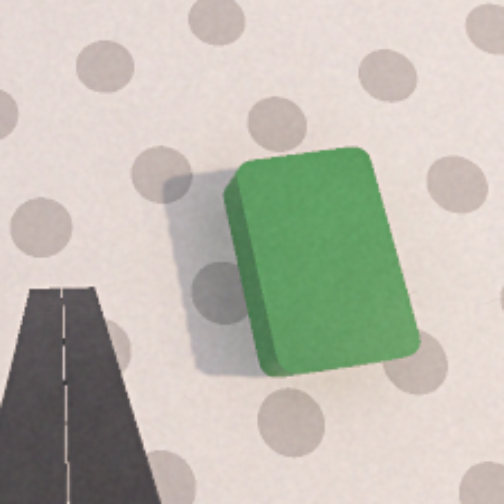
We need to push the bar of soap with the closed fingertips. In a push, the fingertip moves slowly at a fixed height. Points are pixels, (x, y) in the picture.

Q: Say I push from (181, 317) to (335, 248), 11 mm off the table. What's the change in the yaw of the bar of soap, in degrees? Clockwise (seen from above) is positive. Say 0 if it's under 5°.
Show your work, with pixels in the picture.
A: In the picture, it goes mostly right.
The center of mass is at (314, 262).
The push's line passes through the center of mass.
Pushing right, through the center of mass, slides it with almost no turn.
Answer: 0
